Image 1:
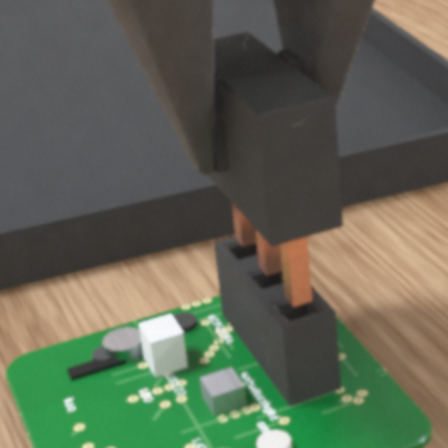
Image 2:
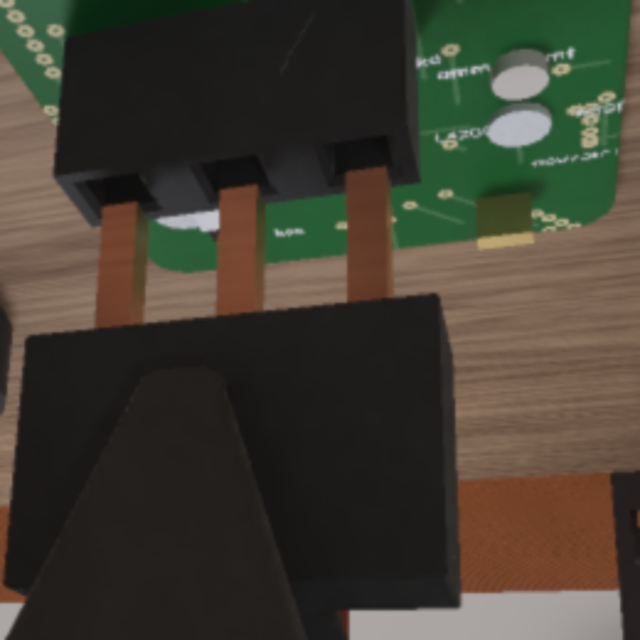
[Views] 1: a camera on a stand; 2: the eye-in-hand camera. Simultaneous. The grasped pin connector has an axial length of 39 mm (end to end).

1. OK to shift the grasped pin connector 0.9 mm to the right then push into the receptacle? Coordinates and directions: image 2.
Not yet. That move goes the wrong way. Shift the grasped pin connector 0.9 mm to the left. Then slide it straight in.

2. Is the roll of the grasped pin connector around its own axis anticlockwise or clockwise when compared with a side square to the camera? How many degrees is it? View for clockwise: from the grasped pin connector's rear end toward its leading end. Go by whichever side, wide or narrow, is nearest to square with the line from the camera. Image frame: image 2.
16° anticlockwise
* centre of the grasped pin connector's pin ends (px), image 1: (272,268)
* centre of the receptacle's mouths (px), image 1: (271,275)
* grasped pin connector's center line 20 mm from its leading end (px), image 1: (262,169)
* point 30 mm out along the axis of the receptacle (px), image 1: (257,126)
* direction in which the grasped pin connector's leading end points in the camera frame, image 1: [0.05, 0.91, 0.41]
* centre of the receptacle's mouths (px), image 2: (234,179)
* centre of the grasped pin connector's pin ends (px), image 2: (243,197)
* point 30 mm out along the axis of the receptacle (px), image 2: (225,476)
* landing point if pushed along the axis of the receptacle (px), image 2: (243,178)
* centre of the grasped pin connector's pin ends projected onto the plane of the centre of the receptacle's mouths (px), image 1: (273,277)

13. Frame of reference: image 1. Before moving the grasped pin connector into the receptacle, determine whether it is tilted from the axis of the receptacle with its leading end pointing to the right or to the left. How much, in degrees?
0°

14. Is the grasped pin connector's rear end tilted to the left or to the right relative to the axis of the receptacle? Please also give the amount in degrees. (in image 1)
0°
